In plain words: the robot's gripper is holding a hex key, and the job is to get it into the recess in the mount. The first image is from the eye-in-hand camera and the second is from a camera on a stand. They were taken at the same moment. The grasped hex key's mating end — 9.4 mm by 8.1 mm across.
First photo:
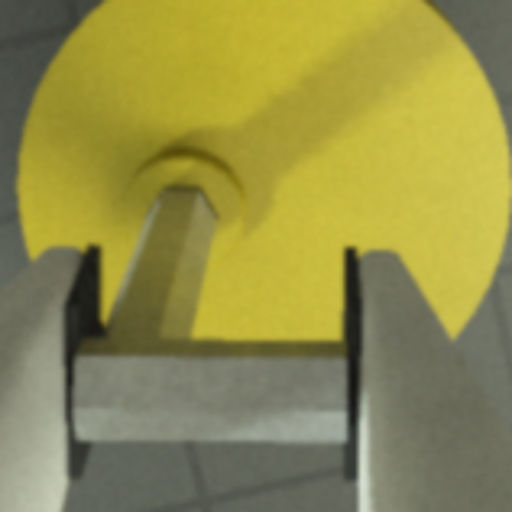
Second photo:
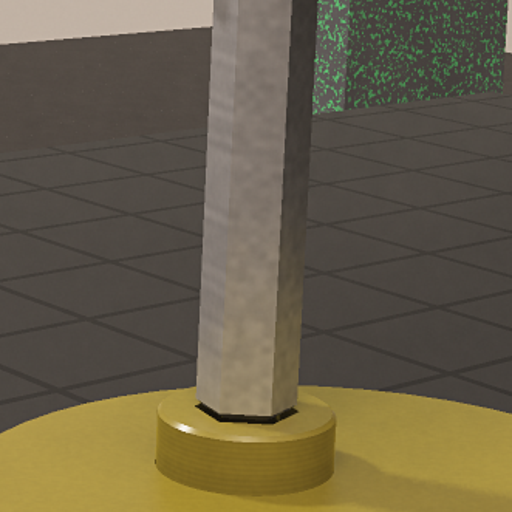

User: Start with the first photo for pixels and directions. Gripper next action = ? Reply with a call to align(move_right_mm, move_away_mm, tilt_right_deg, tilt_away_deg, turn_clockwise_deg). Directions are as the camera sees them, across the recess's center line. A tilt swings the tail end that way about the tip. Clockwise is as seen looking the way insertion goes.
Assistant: align(0.0, -0.1, 0, 0, 0)
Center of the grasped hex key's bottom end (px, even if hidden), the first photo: (181, 218)
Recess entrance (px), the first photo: (182, 217)
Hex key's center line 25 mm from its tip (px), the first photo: (163, 277)
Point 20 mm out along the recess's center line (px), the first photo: (168, 264)
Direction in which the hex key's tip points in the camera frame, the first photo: [-0.02, -0.16, 0.99]
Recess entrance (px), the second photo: (246, 408)
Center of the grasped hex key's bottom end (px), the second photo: (246, 407)
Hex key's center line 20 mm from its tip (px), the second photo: (256, 196)
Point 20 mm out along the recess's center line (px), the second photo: (256, 197)
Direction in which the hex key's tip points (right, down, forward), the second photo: [-0.04, 0.99, 0.16]
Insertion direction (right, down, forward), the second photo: [-0.04, 0.99, 0.16]
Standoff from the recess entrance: 0.2 mm
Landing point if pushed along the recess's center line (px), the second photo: (246, 408)
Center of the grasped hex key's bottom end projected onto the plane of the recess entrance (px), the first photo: (182, 218)
